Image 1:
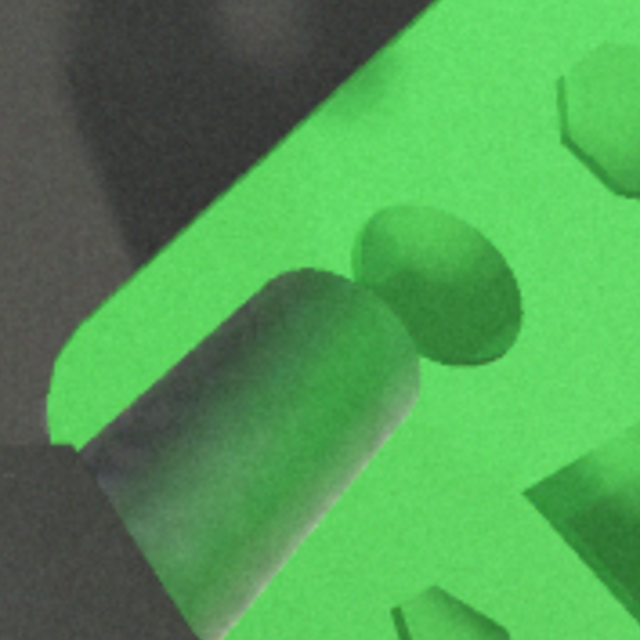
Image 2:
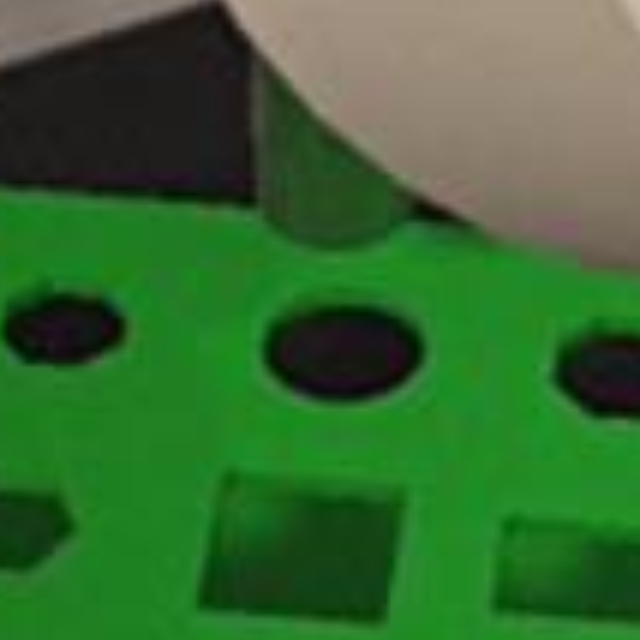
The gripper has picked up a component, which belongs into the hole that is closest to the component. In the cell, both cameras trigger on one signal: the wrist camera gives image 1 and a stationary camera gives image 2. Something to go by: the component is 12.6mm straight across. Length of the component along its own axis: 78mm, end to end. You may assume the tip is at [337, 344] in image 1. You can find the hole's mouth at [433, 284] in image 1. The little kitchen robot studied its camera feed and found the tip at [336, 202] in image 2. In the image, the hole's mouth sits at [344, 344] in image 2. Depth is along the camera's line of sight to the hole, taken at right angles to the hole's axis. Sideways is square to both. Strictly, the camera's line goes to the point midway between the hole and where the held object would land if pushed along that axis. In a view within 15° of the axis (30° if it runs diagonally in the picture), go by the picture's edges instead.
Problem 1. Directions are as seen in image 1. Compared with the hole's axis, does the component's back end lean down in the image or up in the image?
Down
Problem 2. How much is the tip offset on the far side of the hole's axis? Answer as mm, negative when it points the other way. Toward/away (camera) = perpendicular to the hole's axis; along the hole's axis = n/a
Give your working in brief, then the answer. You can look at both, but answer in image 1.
Image 1: tip at [337, 344], hole at [433, 284]
Image 2: tip at [336, 202], hole at [344, 344]
Let g be the gap along the axis, d the offset away from image 1's camera, and s the offset downward in image 1
s ≈ -0.8 mm
In image 1 it looks 8.4 mm out along the axis: 0.54 g + 0.84 d = 8.4
In image 2 it looks 11.2 mm out along the axis: 0.72 g + 0.11 d - 0.69 s = 11.2
Solving: g = 14.7 mm, d = 0.5 mm
Final answer: 0.5
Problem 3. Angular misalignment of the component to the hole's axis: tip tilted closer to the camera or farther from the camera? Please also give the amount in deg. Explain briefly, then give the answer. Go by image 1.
If it were straight, the component would be seen about 36° from end-on
It's seen about 34° from end-on
Its back end leans 36 - 34 = 2° closer to the camera, so its tip points farther from the camera
Final answer: Farther, 2°
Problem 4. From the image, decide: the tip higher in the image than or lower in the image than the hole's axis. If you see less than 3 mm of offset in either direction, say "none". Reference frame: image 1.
none
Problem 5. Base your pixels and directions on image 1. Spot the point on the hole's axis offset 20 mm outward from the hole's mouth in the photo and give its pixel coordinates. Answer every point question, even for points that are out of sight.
[317, 374]
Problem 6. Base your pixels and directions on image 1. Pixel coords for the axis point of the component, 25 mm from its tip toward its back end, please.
[189, 496]
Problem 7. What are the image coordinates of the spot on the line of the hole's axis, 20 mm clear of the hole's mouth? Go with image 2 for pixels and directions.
[339, 160]
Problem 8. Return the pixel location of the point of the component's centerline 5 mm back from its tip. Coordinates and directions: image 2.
[336, 158]
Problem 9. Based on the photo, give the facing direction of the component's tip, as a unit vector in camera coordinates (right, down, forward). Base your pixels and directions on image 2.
[-0.05, 0.74, 0.67]
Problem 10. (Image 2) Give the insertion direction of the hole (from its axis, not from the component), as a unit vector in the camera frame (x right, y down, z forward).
[-0.02, 0.79, 0.61]
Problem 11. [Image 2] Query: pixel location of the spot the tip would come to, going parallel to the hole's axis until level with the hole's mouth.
[339, 337]
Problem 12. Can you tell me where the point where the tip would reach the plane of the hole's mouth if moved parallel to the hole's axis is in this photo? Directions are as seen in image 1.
[422, 279]
